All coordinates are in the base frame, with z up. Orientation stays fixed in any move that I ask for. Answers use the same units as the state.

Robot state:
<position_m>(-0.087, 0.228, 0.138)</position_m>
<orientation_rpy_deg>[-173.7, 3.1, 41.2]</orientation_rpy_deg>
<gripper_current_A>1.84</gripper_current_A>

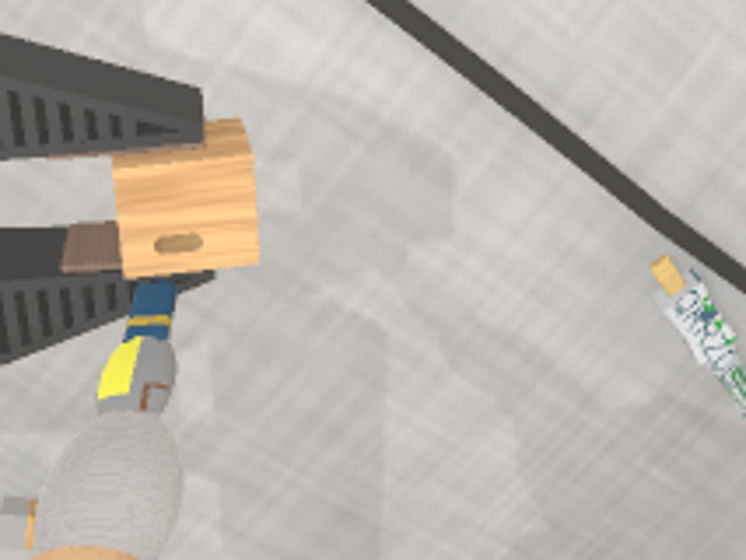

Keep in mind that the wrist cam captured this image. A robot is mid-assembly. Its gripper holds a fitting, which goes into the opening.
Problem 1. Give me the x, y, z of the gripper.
(-0.087, 0.228, 0.138)

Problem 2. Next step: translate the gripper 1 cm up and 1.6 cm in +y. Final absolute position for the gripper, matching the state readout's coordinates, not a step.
(-0.087, 0.244, 0.148)
